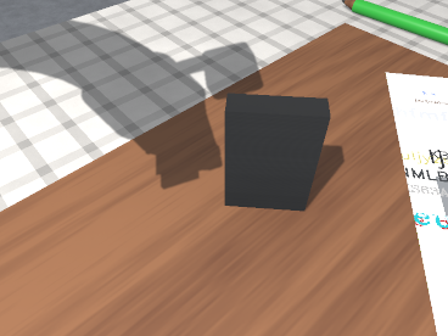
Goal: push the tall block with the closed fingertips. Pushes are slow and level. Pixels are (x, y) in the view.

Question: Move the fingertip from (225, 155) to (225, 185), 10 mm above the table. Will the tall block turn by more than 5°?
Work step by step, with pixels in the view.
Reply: In the view, it goes mostly down.
The center of mass is at (270, 158). Projected to the push's height, it's at (266, 188).
The push's line passes left of the center of mass.
Pushing down, left of the center of mass, turns it counterclockwise.
Answer: Yes.
